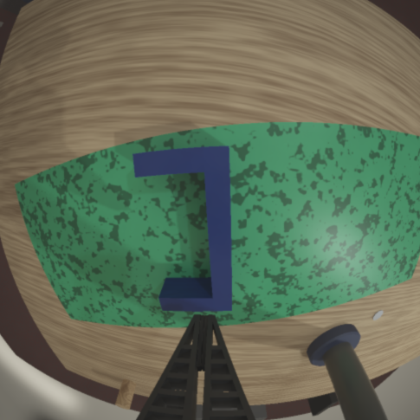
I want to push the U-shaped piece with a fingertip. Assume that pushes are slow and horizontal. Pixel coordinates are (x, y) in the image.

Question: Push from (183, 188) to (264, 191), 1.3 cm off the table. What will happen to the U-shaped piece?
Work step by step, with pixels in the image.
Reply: In the image, it goes mostly right.
The center of mass is at (203, 236).
The push's line passes above the center of mass.
Pushing right, above the center of mass, turns it clockwise.
Answer: It slides, and turns clockwise by about 30° (seen from above).
